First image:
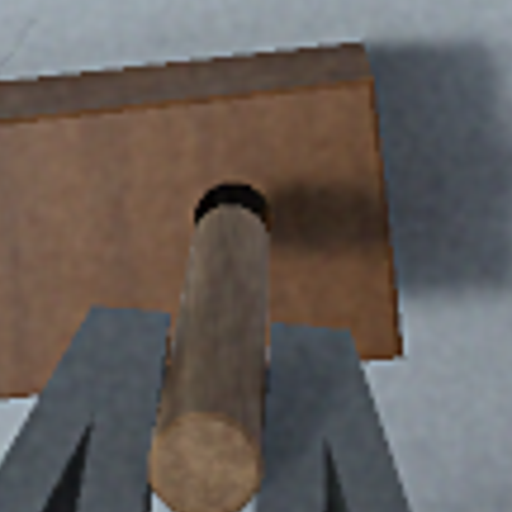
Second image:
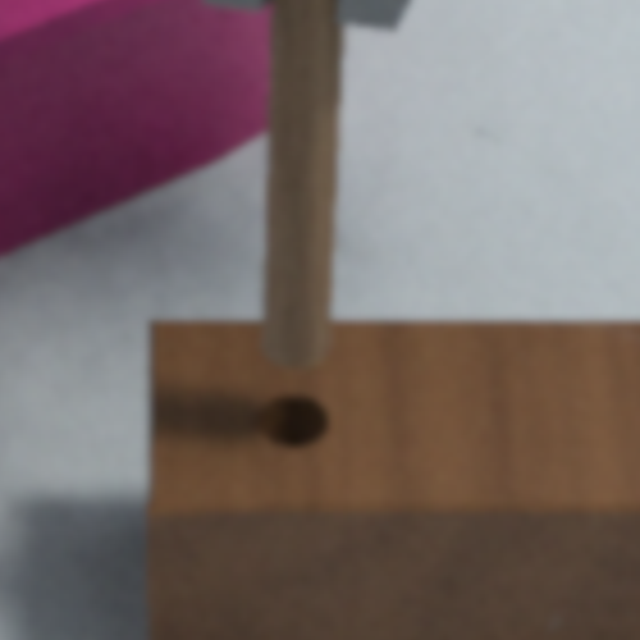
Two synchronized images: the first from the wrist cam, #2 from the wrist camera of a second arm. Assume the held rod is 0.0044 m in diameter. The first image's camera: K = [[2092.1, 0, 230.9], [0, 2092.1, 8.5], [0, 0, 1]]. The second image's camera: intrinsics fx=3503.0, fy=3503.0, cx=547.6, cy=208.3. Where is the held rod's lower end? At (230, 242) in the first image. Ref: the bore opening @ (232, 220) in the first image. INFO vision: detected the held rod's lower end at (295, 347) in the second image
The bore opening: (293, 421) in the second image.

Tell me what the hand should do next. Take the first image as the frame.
It's lined up and straight, so push it straight in.
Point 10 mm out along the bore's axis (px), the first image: (228, 256)
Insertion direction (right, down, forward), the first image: [0.02, -0.10, 0.99]
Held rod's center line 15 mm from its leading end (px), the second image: (302, 174)
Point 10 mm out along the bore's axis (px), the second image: (298, 312)
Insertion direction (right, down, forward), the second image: [-0.08, 0.73, 0.68]
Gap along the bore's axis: 7 mm
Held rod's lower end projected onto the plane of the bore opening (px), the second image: (293, 422)
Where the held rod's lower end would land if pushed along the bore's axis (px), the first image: (233, 217)
